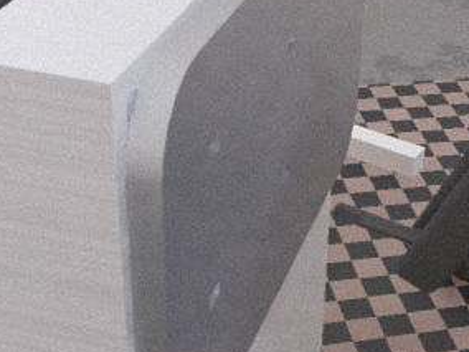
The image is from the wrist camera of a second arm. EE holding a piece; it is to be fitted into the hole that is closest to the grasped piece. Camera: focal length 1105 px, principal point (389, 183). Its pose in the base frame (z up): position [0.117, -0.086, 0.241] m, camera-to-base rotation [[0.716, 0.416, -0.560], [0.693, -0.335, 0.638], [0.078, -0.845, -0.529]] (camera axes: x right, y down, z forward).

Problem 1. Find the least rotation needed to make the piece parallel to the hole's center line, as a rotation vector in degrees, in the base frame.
[4, -6, 5]
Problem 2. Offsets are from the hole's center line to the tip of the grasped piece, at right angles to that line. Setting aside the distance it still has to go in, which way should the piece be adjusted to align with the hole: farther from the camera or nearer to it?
Farther
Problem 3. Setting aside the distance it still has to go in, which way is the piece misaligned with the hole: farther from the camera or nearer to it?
Nearer
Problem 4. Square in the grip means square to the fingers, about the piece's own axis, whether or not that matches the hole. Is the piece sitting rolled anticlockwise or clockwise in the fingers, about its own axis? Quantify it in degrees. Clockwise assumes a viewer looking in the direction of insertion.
Can't tell exactly from this view: somewhere between 33° clockwise and 3° anticlockwise. A closer look or another angle would help.
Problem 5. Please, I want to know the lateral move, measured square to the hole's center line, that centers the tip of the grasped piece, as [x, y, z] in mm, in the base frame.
[-4.0, 6.4, 2.2]
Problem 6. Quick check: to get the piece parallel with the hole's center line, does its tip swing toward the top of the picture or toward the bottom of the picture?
Down
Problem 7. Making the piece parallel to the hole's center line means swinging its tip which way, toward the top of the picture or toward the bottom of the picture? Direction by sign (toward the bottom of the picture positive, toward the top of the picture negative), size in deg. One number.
9
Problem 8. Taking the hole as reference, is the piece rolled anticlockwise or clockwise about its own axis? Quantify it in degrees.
Can't tell exactly from this view: somewhere between 25° clockwise and 11° anticlockwise. I'd look again from closer, or from another side.
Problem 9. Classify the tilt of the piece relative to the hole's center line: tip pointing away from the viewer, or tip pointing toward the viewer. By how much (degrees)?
0°
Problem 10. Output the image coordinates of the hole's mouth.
(287, 172)
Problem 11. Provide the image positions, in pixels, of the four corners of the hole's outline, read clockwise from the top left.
(290, 160), (290, 171), (283, 183), (283, 172)
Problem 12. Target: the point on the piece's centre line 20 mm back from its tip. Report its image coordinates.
(423, 240)
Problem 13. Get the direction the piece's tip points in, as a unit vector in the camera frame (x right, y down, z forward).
[-0.93, -0.33, 0.14]
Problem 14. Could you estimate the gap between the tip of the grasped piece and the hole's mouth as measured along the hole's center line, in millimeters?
13 mm
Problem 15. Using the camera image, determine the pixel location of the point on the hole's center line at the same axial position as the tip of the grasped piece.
(344, 182)
